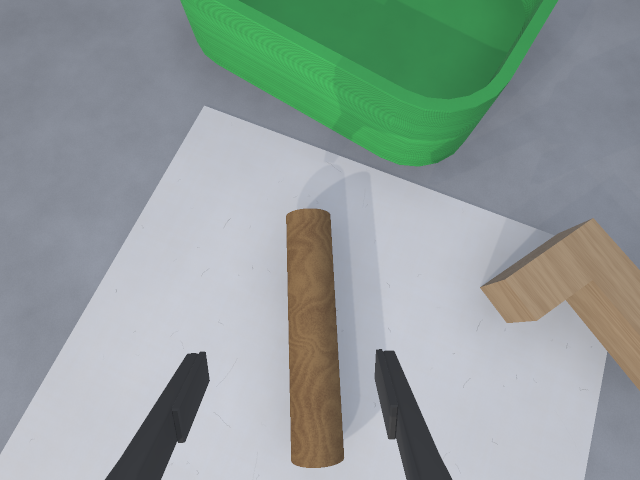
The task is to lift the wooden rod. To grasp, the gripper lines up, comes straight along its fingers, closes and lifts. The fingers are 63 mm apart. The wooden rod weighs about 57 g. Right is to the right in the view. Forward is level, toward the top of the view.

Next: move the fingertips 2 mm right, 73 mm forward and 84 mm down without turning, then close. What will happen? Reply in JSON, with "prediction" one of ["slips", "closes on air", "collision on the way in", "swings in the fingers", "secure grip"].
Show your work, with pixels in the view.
Open fingertips: (259, 240) and (354, 239)
Their height above the table: 9 mm
Way in: clear.
The fingers overlap it by 29 mm from their tips.
Width at the pads: 29 mm
Once gripped, the pads press on it head-on.
Weight: about 57 g
Center of mass: (312, 326)
The pads can hold that.
Answer: {"prediction": "secure grip"}
